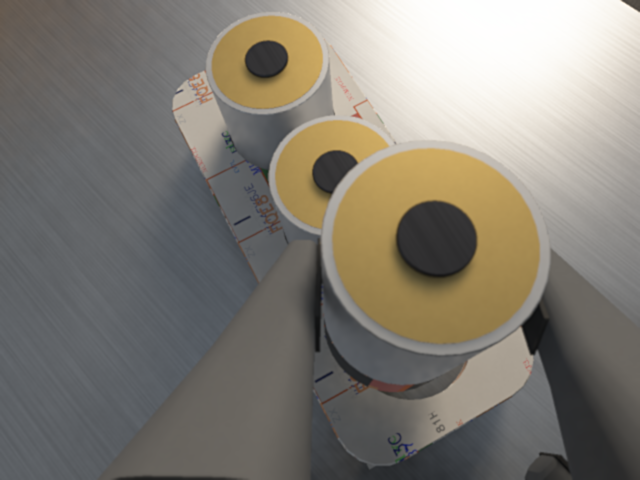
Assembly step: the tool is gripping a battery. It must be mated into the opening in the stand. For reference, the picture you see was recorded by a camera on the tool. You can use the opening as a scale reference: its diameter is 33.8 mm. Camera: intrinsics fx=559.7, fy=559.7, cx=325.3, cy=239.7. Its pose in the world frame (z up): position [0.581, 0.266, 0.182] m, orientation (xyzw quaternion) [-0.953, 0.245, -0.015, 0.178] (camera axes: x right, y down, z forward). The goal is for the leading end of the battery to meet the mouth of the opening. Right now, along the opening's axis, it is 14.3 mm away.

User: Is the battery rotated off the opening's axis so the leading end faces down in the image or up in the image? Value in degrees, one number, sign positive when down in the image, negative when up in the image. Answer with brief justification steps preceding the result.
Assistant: Leading end at (390, 323)
50 mm back along its center line: (423, 262)
If it were straight, that would be at (406, 258)
The difference has a component of 3.9 px down in the image
At about 5.88 px/mm, that's 3.9 / 5.88 = 0.7 mm
Its tail end leans asin(0.7 / 50) = 1° that way, so its leading end points up in the image
=> -1
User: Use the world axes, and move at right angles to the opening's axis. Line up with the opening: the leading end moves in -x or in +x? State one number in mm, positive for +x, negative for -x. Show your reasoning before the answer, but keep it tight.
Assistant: Move right ≈ 5.4 mm, along [0.88, -0.47, 0.00]
Move down in the image ≈ 0.3 mm, along [-0.47, -0.88, 0.00]
x: 5.4 × 0.88 + 0.3 × -0.47 = 4.6 mm
=> 4.6
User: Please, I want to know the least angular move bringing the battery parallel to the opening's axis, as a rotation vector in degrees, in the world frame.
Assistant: [-2, -2, 0]
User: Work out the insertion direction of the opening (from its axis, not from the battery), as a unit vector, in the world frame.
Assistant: [0.00, 0.00, -1.00]
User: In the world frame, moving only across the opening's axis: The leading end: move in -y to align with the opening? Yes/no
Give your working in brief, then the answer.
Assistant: Move right ≈ 5.4 mm, along [0.88, -0.47, 0.00]
Move down in the image ≈ 0.3 mm, along [-0.47, -0.88, 0.00]
y: 5.4 × -0.47 + 0.3 × -0.88 = -2.8 mm
=> Yes
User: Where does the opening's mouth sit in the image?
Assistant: (408, 334)
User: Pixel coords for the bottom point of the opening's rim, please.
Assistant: (411, 399)
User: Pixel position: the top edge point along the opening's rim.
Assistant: (405, 274)
